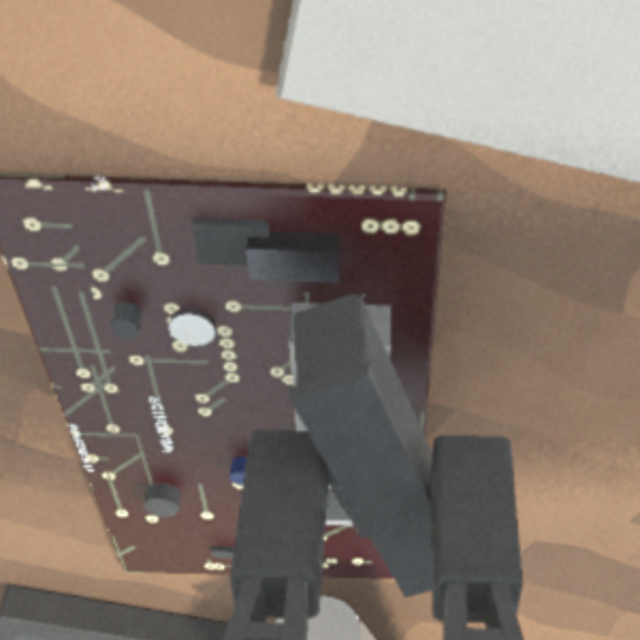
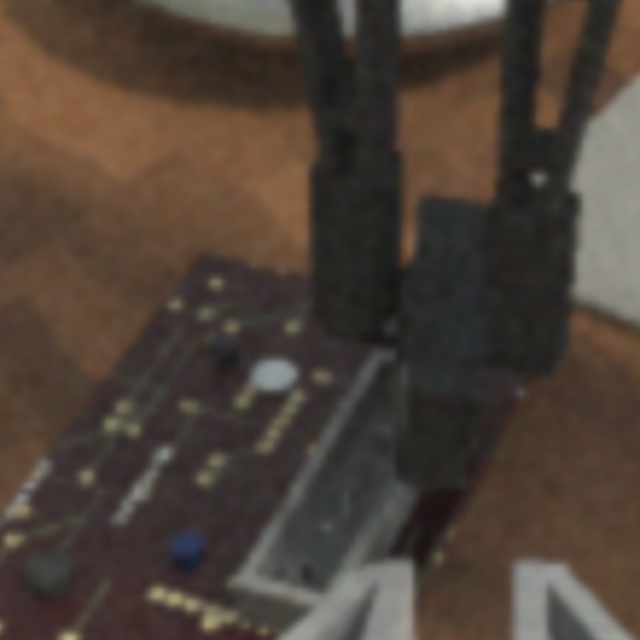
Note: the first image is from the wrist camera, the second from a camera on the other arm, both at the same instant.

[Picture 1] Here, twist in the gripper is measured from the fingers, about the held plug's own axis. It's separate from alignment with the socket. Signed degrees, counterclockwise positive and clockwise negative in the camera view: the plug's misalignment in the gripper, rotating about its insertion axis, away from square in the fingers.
20°
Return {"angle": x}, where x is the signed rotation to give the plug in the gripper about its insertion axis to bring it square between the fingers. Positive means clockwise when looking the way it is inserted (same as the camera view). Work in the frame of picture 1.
{"angle": 20}
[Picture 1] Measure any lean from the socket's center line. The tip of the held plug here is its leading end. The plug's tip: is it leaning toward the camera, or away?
away
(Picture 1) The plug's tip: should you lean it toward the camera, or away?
toward
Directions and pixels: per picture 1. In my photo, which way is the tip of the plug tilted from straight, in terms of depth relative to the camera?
Away from the camera
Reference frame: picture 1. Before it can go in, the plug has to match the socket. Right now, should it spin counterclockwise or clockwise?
clockwise
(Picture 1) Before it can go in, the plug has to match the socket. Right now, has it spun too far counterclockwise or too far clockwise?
counterclockwise
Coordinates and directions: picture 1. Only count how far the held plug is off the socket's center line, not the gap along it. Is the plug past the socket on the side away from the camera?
No
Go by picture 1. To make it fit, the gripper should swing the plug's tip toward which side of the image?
Right
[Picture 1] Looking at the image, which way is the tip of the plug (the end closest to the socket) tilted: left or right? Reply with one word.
left
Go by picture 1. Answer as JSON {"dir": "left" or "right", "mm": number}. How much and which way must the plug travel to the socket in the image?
{"dir": "left", "mm": 4.8}
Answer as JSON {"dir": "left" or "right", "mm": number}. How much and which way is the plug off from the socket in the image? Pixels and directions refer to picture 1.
{"dir": "right", "mm": 4.8}
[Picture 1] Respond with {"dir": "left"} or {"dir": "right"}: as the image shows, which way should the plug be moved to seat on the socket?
{"dir": "left"}
